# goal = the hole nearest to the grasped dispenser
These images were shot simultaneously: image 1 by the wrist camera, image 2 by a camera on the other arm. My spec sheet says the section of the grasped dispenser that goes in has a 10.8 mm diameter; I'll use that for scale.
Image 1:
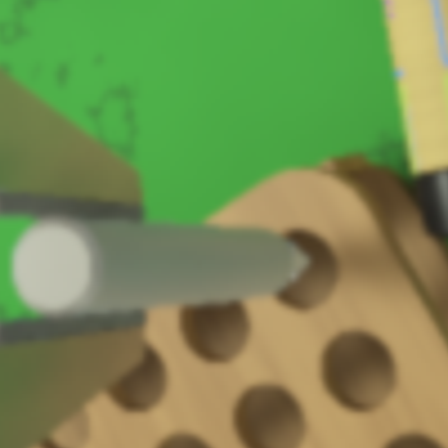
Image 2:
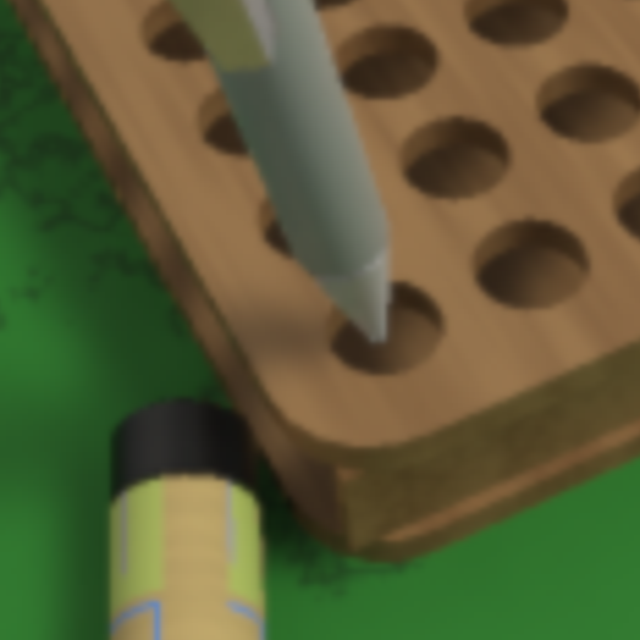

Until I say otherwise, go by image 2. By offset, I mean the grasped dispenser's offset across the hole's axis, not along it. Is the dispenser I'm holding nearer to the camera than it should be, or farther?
It's nearer than it should be.
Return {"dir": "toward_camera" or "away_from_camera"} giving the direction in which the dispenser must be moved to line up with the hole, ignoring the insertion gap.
{"dir": "away_from_camera"}
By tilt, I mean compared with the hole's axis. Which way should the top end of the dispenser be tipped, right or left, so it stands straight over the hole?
It should be tipped right.
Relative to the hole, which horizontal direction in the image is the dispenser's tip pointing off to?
Right
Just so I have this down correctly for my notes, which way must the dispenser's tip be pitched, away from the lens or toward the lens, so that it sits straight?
Toward
